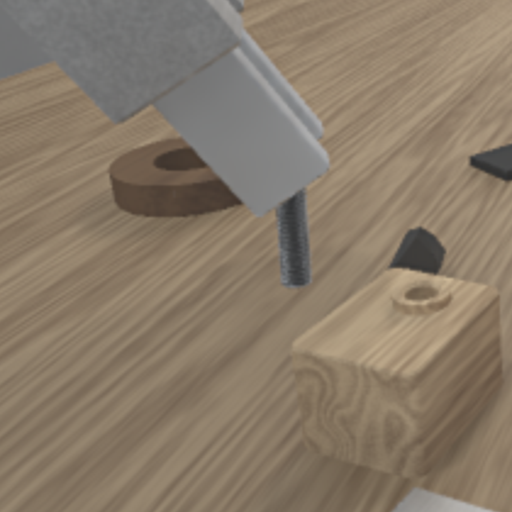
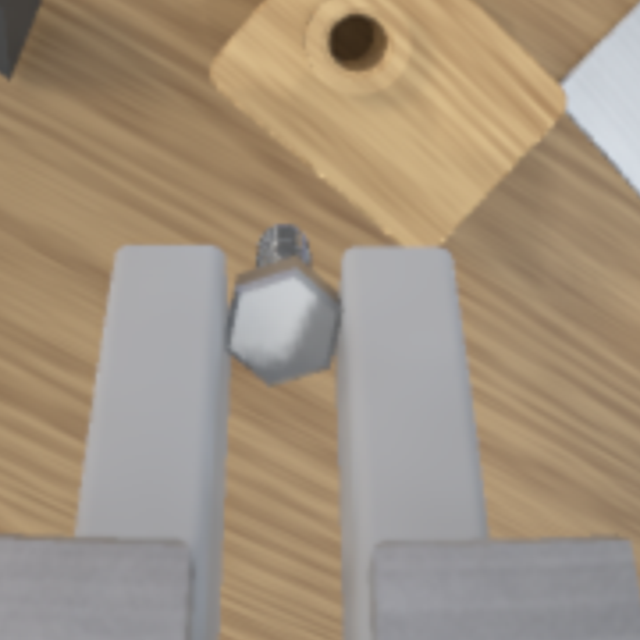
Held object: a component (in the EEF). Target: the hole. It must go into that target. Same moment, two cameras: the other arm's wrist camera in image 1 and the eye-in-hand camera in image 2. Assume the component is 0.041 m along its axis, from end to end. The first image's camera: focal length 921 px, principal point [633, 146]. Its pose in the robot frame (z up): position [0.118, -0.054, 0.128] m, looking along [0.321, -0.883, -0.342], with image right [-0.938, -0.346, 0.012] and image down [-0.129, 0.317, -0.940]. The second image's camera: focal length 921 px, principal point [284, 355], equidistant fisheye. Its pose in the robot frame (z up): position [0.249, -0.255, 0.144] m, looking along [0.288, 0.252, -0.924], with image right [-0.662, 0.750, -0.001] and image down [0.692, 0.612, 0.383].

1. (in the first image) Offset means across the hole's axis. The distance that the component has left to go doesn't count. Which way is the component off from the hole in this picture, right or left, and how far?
Left, 32 mm
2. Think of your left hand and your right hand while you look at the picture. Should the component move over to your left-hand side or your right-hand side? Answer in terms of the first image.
It should move over to the right-hand side.
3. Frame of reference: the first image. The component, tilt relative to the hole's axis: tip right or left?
Left
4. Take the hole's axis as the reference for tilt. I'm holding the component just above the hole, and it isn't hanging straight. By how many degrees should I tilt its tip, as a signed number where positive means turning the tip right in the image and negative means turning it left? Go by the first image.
3°
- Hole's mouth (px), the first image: [421, 290]
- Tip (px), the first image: [296, 282]
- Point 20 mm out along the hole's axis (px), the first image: [416, 223]
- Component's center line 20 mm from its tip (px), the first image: [292, 214]
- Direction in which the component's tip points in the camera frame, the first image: [-0.06, 0.94, 0.32]
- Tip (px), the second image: [283, 247]
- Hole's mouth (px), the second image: [358, 43]
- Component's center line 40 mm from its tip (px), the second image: [282, 328]
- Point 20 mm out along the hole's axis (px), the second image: [370, 51]
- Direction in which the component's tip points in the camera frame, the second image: [0.00, -0.34, 0.94]
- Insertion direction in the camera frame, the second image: [0.00, -0.38, 0.92]
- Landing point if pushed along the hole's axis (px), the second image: [283, 243]
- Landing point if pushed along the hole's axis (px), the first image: [297, 291]
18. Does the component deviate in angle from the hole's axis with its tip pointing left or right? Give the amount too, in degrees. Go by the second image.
0°
